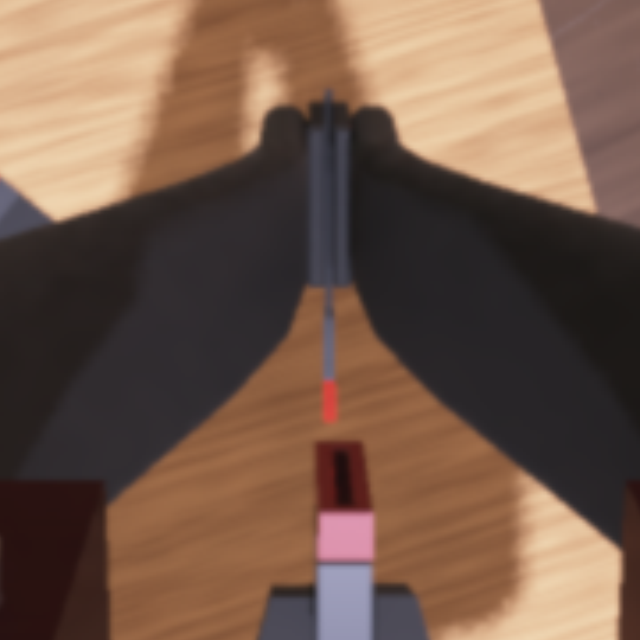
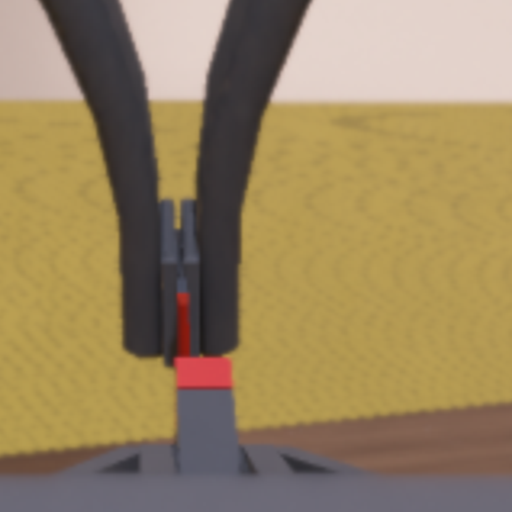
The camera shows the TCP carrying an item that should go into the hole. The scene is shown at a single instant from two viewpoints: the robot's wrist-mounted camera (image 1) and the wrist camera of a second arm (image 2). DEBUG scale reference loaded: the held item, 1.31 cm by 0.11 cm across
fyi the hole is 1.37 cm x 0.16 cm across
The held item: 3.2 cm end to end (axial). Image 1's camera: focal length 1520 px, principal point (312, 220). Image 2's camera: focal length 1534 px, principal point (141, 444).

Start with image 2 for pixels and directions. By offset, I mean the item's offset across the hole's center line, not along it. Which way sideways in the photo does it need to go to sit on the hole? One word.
right
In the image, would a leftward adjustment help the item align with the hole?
No
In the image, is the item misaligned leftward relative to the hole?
Yes
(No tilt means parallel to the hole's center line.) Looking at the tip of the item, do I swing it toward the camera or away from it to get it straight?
Away
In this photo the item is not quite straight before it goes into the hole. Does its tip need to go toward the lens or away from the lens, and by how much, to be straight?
Away from the lens, 14°
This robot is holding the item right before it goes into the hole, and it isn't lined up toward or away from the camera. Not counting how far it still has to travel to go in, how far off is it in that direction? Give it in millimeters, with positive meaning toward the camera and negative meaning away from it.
+2.6 mm
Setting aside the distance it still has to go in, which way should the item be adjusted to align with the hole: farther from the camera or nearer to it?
Farther
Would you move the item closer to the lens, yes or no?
No
